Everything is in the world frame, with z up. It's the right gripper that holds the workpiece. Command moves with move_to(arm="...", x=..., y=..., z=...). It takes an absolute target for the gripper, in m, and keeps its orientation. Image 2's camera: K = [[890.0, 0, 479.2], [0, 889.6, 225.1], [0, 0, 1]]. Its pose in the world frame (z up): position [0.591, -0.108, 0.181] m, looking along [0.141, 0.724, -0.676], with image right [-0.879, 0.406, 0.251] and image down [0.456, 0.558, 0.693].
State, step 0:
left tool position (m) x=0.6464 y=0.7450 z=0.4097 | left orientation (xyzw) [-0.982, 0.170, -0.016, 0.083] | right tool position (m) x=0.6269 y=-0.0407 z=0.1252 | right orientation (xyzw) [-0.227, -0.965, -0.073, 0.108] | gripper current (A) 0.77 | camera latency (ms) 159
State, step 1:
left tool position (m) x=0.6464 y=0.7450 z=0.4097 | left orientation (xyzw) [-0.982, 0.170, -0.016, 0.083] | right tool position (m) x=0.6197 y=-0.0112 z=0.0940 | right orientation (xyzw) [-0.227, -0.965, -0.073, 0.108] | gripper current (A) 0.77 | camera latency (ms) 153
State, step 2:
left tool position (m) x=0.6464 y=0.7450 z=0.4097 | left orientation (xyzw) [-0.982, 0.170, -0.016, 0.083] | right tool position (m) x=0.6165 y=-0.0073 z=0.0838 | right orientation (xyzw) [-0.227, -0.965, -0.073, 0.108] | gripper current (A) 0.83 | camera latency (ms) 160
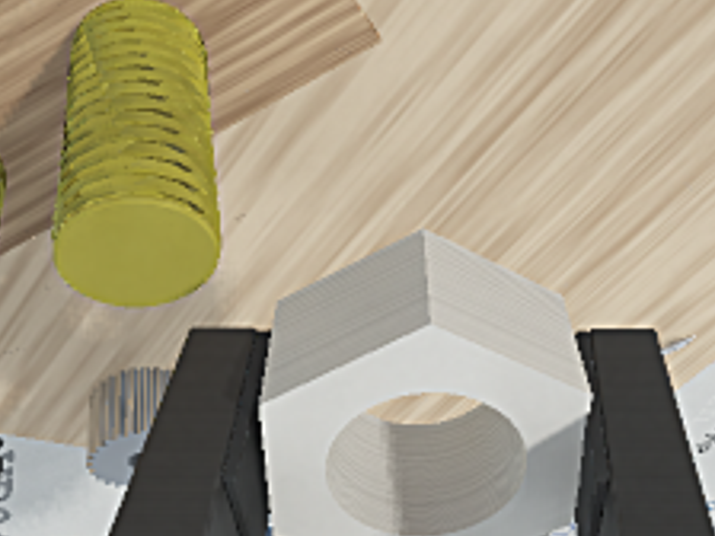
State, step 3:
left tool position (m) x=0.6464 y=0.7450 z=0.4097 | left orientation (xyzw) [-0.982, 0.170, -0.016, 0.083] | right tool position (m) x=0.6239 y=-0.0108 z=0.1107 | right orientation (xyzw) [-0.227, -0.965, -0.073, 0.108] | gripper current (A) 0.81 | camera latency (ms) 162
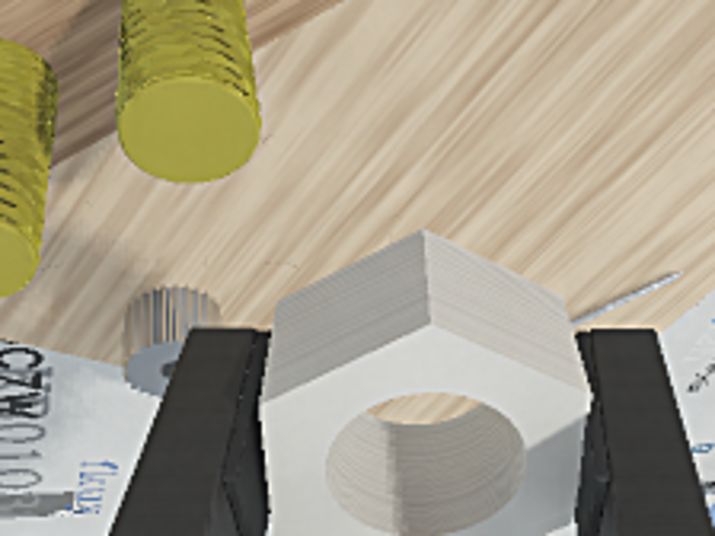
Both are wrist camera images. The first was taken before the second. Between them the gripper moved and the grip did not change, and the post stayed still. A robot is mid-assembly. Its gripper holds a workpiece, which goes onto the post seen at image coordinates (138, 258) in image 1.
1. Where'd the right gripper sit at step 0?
x=0.6269 y=-0.0407 z=0.1252
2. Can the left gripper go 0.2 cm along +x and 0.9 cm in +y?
move_to(arm="left", x=0.6484, y=0.7540, z=0.4097)
